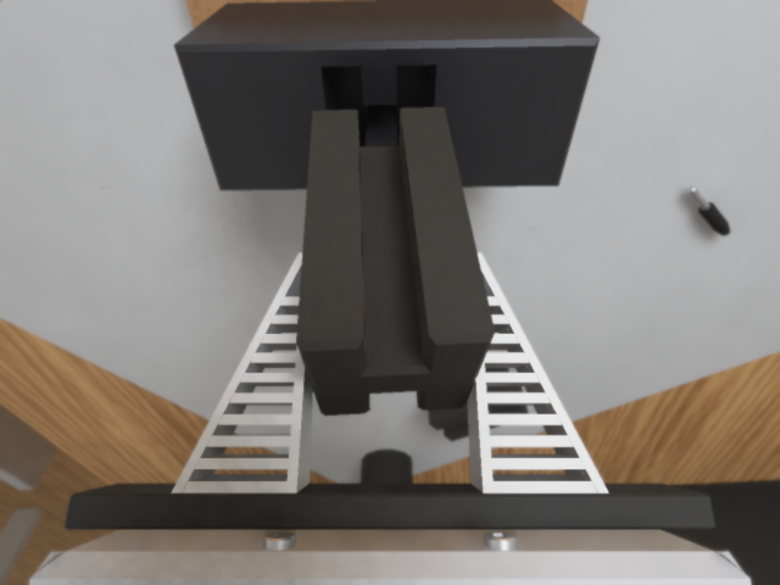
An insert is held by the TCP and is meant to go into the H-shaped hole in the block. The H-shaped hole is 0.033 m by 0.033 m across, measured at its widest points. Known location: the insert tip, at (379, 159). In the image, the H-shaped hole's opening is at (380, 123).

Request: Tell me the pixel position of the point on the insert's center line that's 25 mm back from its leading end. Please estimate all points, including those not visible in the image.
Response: (384, 225)

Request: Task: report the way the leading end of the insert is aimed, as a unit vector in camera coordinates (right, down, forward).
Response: [-0.06, -0.82, 0.58]

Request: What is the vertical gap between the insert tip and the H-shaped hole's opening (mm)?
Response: 21

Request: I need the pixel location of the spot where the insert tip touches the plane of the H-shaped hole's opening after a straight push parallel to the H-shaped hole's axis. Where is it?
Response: (380, 128)

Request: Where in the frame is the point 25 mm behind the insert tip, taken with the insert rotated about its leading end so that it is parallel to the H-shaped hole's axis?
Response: (377, 209)

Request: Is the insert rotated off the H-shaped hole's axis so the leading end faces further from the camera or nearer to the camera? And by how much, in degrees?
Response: 11 degrees nearer

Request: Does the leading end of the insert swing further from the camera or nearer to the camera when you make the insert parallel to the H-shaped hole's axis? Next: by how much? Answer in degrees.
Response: 11 degrees further

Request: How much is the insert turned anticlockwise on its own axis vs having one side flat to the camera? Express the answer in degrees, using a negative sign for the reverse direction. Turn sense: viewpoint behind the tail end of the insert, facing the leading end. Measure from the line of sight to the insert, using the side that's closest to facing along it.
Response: -3

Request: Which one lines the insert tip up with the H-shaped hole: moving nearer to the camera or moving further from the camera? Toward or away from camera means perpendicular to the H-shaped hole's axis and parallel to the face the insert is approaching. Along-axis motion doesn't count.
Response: nearer

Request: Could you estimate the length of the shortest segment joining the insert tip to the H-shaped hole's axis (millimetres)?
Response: 2
